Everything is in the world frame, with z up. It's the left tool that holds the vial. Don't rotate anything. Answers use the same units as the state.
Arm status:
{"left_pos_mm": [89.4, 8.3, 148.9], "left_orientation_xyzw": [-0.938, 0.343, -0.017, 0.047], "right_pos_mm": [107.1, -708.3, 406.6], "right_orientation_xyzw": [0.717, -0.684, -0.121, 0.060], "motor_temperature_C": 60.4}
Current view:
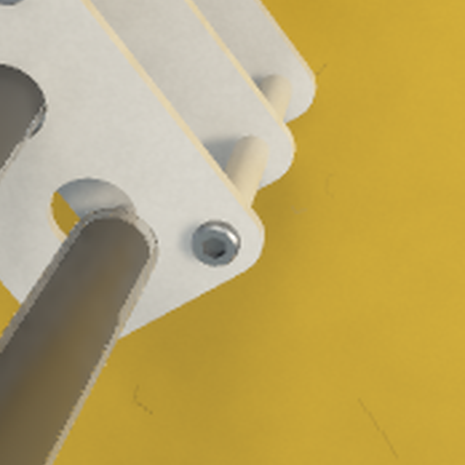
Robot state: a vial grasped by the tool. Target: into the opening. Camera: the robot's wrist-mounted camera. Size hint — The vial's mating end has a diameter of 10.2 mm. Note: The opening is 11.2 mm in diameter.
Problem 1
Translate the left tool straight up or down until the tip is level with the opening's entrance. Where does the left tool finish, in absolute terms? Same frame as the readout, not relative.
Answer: [89.4, 8.3, 127.4]
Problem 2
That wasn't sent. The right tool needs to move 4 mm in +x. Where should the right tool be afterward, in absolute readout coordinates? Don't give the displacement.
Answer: [111.1, -708.3, 406.6]
